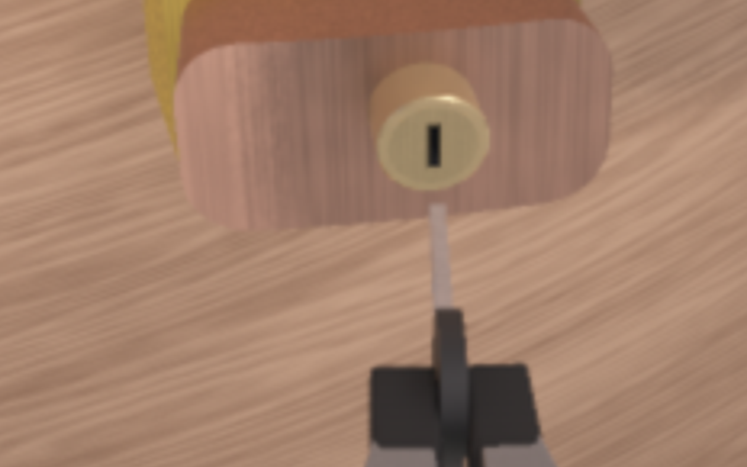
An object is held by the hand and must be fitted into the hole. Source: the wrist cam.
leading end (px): [436, 212]
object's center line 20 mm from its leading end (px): [442, 309]
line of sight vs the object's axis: 39°
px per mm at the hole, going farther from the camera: 5.4
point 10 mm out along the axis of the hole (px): [445, 180]
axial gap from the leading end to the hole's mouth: 17.9 mm
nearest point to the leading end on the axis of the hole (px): [454, 209]
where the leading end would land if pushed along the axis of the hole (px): [416, 147]
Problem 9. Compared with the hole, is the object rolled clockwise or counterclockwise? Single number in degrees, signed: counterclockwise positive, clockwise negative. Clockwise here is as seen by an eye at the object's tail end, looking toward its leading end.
-2
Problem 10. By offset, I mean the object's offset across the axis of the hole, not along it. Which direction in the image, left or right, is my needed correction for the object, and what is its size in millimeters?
Right, 2.5 mm
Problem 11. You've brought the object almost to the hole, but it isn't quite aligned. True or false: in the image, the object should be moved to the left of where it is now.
False
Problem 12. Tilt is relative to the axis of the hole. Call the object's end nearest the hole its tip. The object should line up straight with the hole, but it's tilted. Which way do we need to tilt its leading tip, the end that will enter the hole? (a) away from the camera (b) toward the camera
a
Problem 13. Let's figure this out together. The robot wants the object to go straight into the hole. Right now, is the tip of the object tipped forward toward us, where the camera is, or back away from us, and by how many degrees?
Forward toward us, 3 degrees.
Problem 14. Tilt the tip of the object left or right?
Left
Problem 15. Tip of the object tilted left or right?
Right
